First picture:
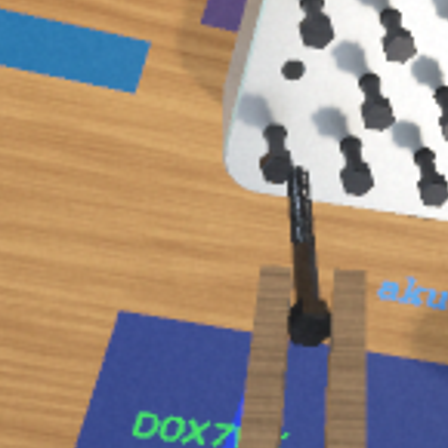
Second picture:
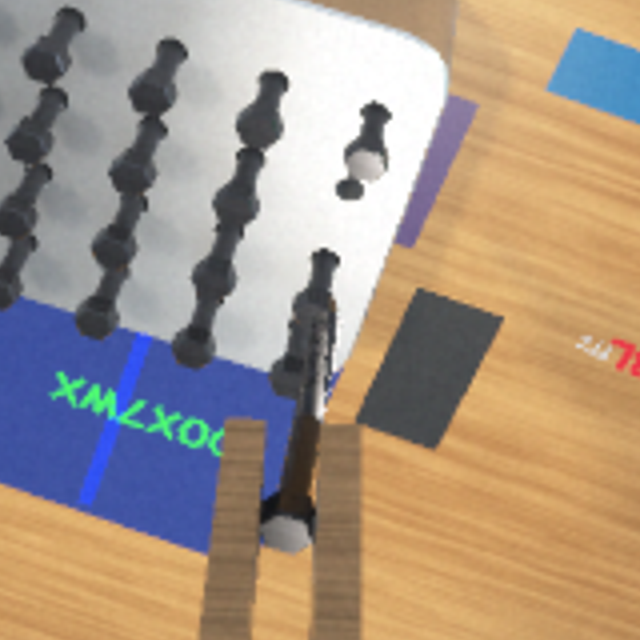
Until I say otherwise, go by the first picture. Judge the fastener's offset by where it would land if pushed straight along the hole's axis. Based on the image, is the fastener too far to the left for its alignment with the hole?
Yes
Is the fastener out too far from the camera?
Yes
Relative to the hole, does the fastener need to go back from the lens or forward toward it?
Forward toward the lens, 1.8 mm.
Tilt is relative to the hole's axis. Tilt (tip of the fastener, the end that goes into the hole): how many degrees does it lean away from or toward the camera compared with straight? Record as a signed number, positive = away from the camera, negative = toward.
-2°
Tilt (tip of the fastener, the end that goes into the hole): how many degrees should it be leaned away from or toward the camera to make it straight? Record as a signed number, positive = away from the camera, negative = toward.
2°
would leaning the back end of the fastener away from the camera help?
no
